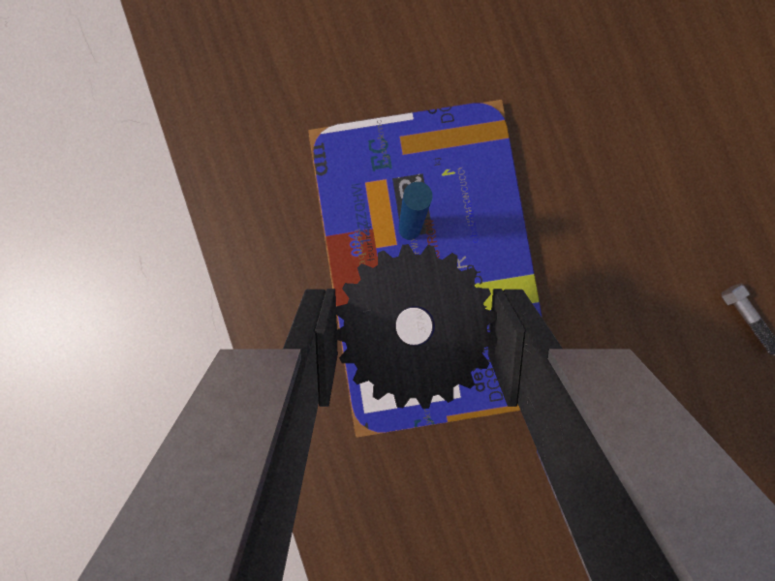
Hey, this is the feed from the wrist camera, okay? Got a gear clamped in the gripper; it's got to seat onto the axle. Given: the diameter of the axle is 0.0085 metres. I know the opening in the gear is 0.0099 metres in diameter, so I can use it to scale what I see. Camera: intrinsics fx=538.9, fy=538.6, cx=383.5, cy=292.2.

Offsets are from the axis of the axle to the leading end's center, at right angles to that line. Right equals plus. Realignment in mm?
1.8 mm
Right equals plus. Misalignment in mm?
-1.8 mm
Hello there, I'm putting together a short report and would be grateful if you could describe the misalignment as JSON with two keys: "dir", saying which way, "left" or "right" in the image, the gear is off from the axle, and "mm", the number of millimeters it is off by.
{"dir": "left", "mm": 1.8}
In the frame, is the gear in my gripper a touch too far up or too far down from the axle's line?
down
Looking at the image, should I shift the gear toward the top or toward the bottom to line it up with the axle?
Shift it toward the top of the image.
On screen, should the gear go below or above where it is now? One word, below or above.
above
